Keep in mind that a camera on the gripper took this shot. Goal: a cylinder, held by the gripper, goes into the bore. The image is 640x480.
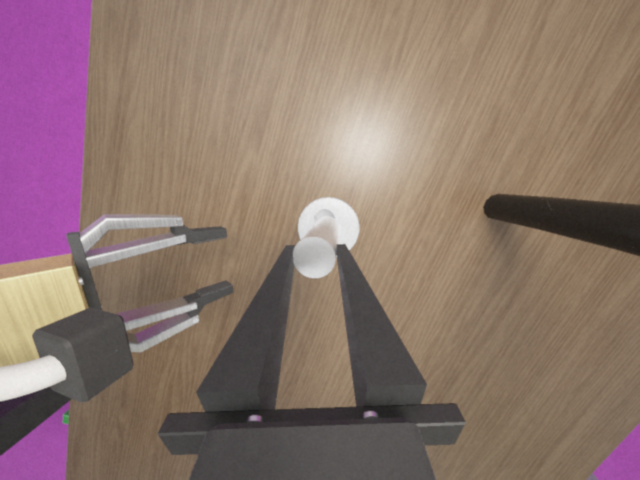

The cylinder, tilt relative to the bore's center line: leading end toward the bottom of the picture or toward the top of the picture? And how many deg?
0 degrees
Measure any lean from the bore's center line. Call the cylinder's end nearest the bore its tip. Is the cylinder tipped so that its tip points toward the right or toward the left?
Its tip points toward the right.
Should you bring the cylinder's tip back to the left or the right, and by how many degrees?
The left, 4°
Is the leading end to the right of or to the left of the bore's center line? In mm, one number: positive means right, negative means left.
+7.0
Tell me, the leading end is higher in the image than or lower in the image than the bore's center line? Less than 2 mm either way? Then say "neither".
neither
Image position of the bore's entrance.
(324, 219)
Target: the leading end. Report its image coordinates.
(327, 229)
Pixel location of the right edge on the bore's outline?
(335, 219)
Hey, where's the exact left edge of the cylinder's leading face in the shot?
(314, 229)
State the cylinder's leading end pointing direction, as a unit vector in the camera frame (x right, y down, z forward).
[0.11, -0.24, 0.97]
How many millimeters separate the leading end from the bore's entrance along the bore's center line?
Can't tell exactly when looking along the axis: about 57 to 93 mm. A side view would help.
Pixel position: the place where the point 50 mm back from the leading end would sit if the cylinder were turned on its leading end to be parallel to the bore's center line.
(325, 239)
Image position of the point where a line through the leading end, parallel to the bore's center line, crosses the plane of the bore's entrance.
(329, 219)
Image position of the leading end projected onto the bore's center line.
(321, 229)
